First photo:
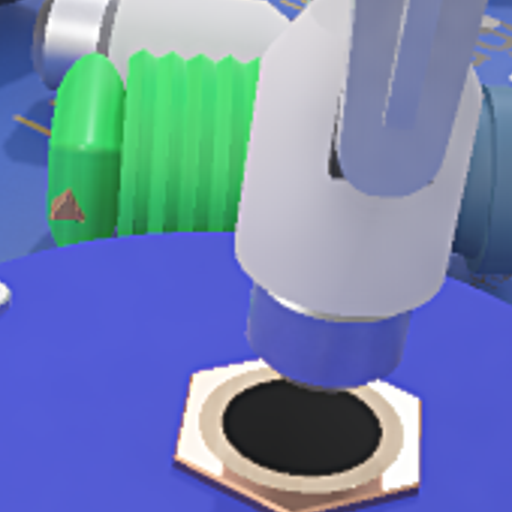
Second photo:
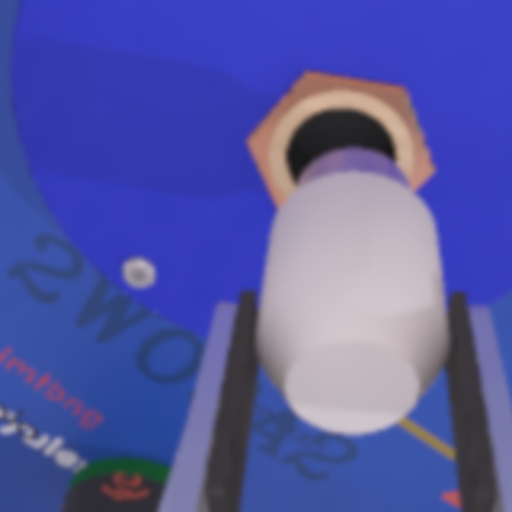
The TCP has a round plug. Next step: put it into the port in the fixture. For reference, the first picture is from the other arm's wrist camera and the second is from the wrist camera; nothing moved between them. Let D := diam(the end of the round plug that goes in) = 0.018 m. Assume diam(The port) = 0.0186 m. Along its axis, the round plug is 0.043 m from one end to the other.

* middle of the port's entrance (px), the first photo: (302, 426)
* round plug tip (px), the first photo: (321, 358)
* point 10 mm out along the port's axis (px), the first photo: (310, 354)
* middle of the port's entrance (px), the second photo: (341, 158)
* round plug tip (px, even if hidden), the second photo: (354, 190)
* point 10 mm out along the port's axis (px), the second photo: (340, 187)
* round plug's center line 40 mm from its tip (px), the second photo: (352, 370)
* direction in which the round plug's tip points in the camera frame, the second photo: [0.01, -0.50, 0.87]
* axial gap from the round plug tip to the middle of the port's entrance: 8.0 mm
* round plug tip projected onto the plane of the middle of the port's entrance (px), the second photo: (353, 167)
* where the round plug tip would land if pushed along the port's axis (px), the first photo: (314, 415)

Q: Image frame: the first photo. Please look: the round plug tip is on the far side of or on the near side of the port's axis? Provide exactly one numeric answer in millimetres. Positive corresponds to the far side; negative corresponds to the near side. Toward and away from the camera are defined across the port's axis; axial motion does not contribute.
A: 2.3

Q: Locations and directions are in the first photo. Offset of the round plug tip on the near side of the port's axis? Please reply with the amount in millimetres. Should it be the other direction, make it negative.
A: -2.3

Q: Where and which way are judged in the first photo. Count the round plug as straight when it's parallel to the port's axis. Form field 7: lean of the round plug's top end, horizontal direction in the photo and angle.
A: Right, 3°

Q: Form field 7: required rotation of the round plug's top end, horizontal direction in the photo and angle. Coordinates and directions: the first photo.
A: Left, 3°

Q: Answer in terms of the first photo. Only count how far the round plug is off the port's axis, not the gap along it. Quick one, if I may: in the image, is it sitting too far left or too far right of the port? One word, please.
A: right

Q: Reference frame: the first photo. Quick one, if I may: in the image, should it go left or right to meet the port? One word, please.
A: left

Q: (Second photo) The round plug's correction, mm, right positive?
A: -2.1 mm

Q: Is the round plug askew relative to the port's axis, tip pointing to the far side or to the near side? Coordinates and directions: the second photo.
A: near side

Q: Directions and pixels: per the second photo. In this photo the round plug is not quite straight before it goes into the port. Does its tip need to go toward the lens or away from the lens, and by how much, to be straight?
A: Away from the lens, 3°
